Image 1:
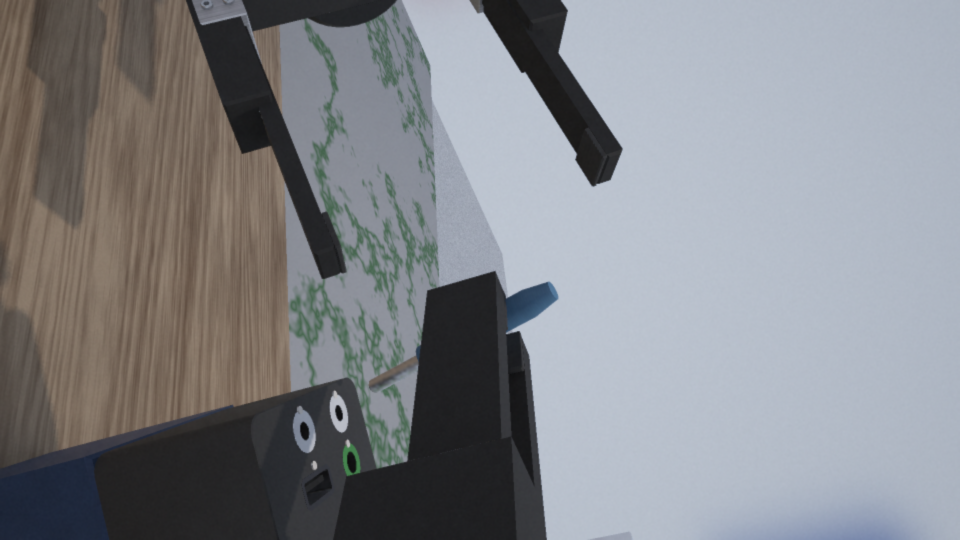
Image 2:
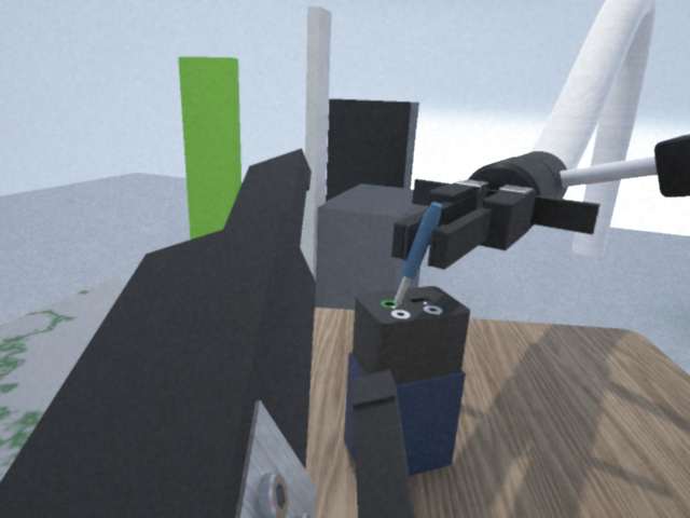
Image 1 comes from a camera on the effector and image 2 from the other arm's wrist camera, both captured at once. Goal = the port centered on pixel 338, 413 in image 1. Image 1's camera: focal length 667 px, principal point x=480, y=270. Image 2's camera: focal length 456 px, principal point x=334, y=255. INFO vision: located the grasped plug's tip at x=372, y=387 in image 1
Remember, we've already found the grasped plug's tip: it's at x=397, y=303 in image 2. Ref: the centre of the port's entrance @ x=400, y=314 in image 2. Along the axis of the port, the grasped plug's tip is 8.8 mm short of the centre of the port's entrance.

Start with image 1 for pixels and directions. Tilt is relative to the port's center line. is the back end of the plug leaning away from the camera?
no
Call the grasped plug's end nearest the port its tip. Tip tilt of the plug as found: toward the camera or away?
As found, the tip is tilted 11° away from the camera.
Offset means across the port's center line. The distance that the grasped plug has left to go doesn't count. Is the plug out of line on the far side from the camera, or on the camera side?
On the far side from the camera, 4.8 mm.
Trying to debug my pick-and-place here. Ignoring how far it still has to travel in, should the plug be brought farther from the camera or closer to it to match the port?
Closer
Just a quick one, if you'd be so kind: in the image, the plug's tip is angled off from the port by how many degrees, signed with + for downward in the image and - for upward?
+12°
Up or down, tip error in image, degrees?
Down 12°
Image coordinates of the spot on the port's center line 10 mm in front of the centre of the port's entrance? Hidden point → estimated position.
x=373, y=404
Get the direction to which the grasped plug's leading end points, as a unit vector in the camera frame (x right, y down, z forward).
[-0.82, 0.47, 0.33]
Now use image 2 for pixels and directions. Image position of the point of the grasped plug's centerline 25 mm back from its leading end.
x=413, y=263
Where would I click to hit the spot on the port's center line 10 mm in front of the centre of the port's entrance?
x=402, y=297
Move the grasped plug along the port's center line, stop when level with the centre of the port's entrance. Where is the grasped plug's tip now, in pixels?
x=395, y=318
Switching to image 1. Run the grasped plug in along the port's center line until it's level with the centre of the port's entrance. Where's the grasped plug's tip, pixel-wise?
x=342, y=394
